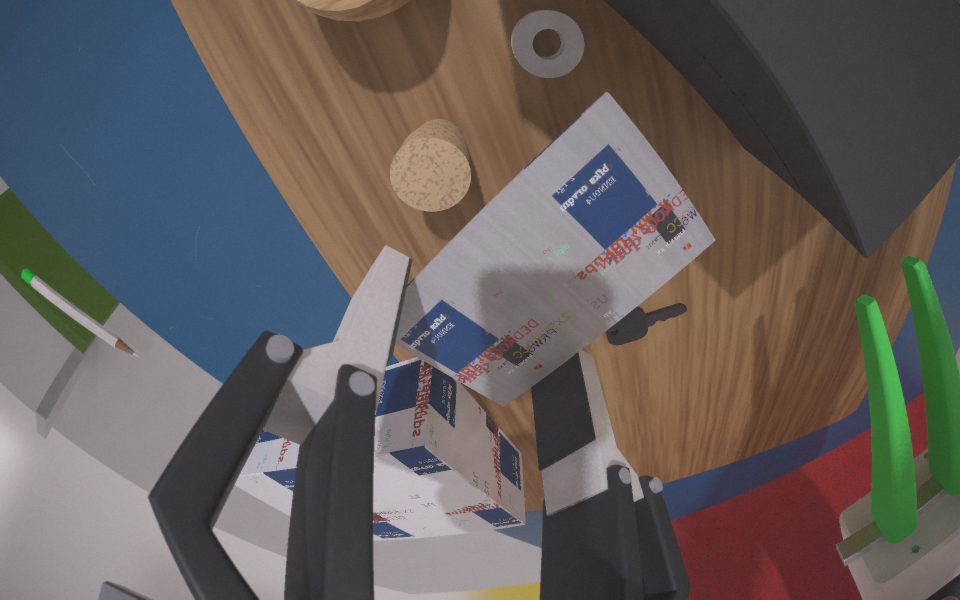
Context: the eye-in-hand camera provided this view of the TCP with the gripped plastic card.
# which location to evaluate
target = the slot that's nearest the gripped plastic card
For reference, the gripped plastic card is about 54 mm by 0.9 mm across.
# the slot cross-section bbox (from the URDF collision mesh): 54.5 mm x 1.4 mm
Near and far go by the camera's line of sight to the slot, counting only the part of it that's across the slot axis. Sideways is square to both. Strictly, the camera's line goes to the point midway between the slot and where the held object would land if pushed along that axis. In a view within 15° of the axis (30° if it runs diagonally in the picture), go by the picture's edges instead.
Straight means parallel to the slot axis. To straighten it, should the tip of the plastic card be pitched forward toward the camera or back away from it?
The tip should be pitched forward toward the camera.
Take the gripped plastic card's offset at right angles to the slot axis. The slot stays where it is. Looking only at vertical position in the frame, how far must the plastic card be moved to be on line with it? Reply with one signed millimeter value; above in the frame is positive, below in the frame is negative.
-7.4 mm
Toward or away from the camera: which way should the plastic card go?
Away from the camera
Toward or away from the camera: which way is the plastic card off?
Toward the camera
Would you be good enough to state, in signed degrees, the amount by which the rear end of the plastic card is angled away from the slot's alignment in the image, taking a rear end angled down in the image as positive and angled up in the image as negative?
-3.0°
